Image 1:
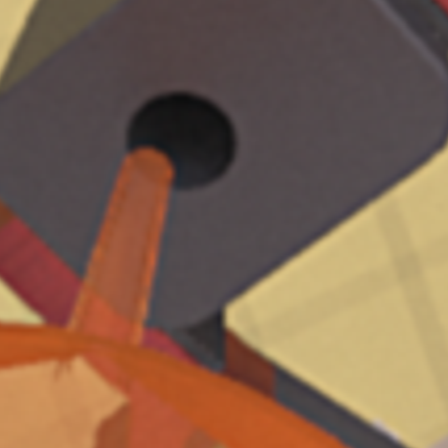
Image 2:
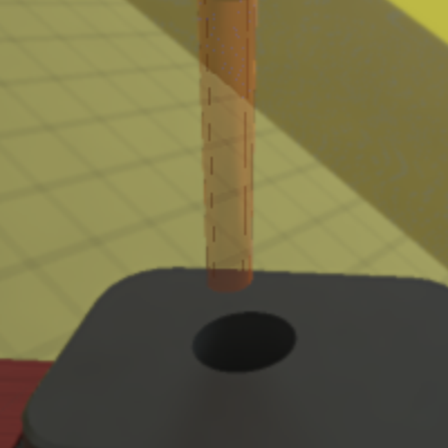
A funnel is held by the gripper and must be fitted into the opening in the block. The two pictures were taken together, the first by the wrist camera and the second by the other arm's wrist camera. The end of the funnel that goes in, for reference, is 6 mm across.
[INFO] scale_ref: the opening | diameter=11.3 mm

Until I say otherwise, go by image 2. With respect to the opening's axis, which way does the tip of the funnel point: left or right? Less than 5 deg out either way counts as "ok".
ok

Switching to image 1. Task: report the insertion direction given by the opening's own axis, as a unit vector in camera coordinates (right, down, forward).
[0.04, -0.33, 0.94]

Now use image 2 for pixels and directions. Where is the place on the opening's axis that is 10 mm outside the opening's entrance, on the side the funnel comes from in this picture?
(244, 257)

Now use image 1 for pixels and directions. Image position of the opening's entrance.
(181, 141)

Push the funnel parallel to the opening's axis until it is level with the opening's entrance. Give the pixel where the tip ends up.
(154, 141)

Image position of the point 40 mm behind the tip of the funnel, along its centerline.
(78, 437)

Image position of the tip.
(146, 171)

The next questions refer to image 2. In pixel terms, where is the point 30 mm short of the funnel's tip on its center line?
(227, 18)

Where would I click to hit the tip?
(229, 280)

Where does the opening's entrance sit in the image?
(244, 340)

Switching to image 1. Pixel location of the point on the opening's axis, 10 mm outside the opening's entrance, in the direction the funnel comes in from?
(169, 192)

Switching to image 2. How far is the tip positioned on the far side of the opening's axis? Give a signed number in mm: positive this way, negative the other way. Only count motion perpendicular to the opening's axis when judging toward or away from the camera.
2

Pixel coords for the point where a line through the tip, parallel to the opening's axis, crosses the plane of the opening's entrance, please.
(229, 330)

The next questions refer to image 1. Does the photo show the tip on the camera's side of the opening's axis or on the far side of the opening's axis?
far side

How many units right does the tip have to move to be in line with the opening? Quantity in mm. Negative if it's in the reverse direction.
3

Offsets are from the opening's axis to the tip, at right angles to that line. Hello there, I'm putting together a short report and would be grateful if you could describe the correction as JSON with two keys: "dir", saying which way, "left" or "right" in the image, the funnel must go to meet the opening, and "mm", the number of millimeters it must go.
{"dir": "right", "mm": 3}
